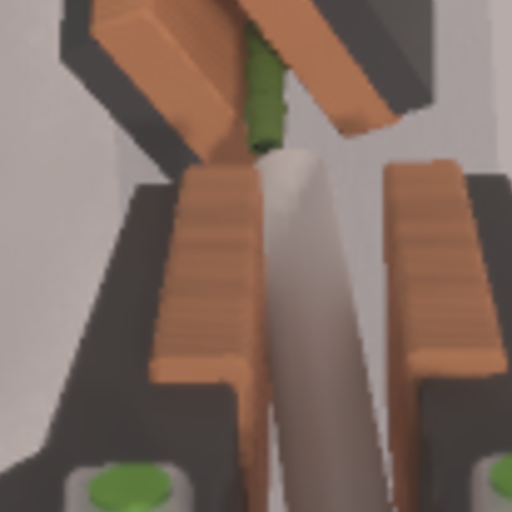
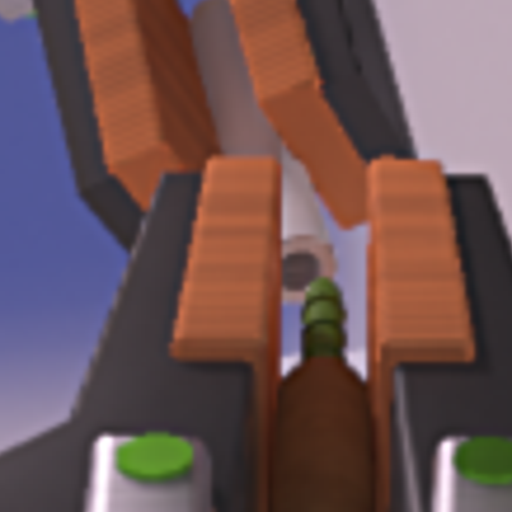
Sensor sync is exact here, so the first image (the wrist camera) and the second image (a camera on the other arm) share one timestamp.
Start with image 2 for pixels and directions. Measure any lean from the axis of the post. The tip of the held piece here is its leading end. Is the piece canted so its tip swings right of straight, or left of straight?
Right
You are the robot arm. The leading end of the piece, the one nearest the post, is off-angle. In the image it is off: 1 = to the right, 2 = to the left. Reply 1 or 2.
1
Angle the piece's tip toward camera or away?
toward
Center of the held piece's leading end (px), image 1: (288, 180)
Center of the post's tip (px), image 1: (265, 147)
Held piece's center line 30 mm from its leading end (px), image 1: (324, 417)
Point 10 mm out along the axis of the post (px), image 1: (265, 235)
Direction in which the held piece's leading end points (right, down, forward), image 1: [-0.11, -0.59, 0.80]
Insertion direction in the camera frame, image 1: [-0.01, -0.78, 0.62]
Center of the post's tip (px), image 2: (324, 294)
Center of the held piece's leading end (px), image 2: (298, 271)
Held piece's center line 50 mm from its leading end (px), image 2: (224, 36)
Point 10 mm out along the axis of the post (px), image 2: (324, 252)
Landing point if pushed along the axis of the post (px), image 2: (297, 292)
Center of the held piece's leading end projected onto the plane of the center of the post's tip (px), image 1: (288, 139)
